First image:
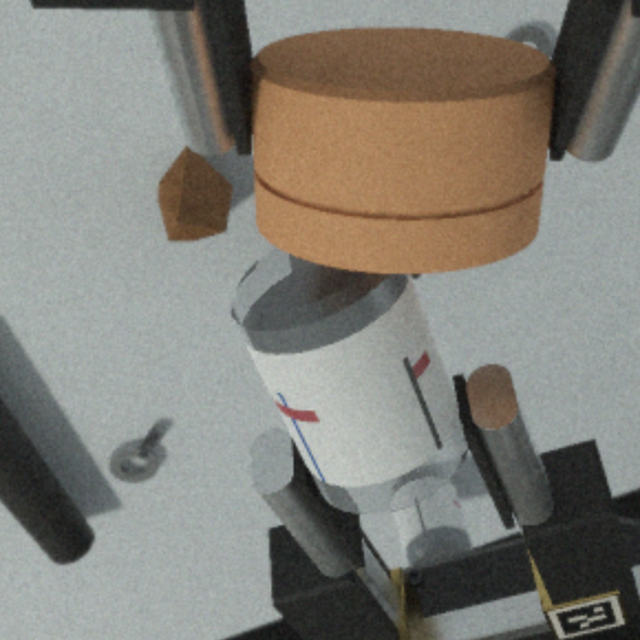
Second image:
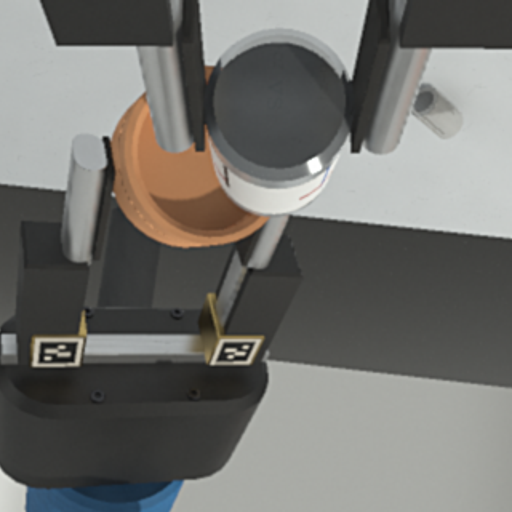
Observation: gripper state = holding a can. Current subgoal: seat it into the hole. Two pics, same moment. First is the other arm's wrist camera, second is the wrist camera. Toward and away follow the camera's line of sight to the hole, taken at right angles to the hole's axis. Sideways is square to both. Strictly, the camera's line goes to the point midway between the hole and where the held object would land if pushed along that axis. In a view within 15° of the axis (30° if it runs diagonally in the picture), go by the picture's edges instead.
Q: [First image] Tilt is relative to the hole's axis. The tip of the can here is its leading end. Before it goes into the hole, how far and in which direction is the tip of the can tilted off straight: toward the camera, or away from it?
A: 5° toward the camera
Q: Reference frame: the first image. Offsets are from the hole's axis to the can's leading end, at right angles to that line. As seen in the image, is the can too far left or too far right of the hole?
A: Too far left
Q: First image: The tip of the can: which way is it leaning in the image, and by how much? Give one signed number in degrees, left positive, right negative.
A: 21°
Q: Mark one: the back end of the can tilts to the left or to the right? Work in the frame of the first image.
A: right
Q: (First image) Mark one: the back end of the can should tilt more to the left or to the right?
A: left
